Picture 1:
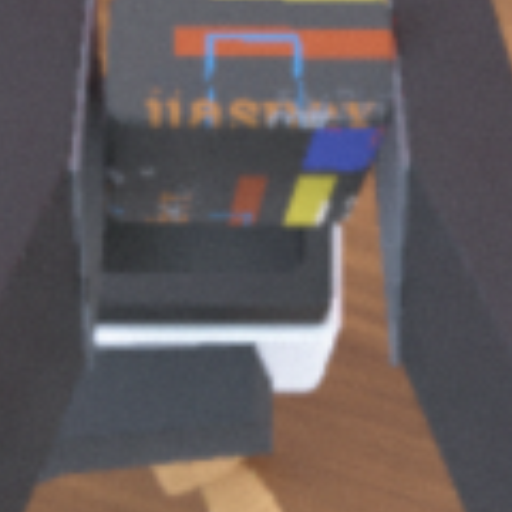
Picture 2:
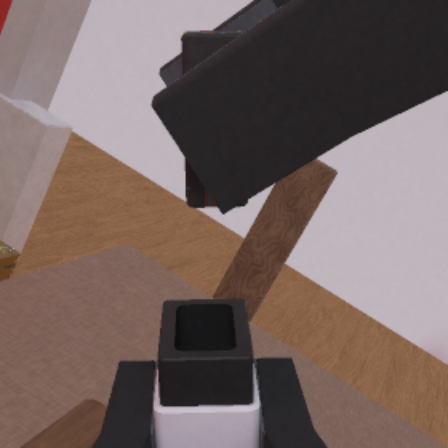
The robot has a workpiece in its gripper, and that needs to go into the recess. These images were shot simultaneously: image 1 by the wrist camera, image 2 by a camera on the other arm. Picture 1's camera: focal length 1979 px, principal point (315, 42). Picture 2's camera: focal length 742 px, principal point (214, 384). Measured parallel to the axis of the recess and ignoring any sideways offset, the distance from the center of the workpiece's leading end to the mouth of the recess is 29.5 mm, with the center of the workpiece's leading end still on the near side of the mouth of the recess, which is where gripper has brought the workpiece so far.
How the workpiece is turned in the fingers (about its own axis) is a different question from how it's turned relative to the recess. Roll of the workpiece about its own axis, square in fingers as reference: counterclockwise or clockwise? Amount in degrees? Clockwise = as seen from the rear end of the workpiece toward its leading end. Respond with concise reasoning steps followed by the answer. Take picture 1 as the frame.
Across its leading end, its midline runs from (111, 163) to (345, 165)
Square in the fingers, that would run from (111, 163) to (345, 165)
So it's rolled about 0°
Final answer: 0°
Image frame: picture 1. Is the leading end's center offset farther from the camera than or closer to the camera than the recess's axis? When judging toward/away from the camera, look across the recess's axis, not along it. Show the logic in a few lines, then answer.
Picture 1: leading end at (229, 164), recess at (191, 216)
Picture 2: leading end at (215, 194), recess at (204, 325)
Let g be the gap along the axis, d the offset away from picture 1's camera, and s the offset to the right in picture 1
s ≈ 3.7 mm
In picture 1 it looks 5.3 mm out along the axis: 0.28 g + 0.96 d - 0.03 s = 5.3
In picture 2 it looks 28.4 mm out along the axis: 0.91 g + 0.02 d + 0.41 s = 28.4
Solving: g = 29.6 mm, d = -3.0 mm
Final answer: closer
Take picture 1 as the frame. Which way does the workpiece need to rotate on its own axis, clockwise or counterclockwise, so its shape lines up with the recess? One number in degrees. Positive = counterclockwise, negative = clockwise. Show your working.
Across its leading end, its midline runs from (111, 163) to (345, 165)
Matched to the recess, that would run from (111, 162) to (345, 166)
So it's rolled about 0°
Final answer: 0
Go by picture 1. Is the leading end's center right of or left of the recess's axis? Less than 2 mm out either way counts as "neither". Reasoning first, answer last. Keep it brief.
Leading end at (229, 164), recess at (191, 216)
Gap along the axis ≈ 29.5 mm
Pushed straight in, it lands at (222, 241)
Its miss has a component of 32.0 px right
Scale that way ≈ 8.65 px/mm
Offset = 32.0 / 8.65 = 3.7 mm
Final answer: right
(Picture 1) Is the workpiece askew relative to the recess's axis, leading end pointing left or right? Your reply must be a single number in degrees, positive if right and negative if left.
-2
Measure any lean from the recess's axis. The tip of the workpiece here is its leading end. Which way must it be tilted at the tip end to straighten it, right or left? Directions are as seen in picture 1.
right
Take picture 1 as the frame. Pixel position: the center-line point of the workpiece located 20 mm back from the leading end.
(242, 99)
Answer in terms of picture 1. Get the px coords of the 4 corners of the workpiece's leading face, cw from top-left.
(111, 109), (344, 112), (347, 219), (110, 218)
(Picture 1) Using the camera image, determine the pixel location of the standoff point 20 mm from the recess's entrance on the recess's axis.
(193, 164)
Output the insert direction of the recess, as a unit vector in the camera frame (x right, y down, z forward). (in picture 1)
[-0.07, 0.36, 0.93]
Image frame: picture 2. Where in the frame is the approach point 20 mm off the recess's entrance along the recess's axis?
(203, 242)
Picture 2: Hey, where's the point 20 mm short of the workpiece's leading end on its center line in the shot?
(214, 95)
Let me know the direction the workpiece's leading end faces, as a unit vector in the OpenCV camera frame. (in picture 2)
[0.01, 0.89, 0.45]
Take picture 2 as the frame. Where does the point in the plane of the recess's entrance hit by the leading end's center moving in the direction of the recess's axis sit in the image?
(217, 319)
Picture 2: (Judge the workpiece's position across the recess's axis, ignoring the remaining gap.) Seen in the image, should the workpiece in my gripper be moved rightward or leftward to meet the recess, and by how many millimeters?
Leftward, 3.0 mm
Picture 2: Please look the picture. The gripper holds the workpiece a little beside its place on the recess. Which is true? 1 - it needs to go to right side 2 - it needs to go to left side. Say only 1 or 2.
2
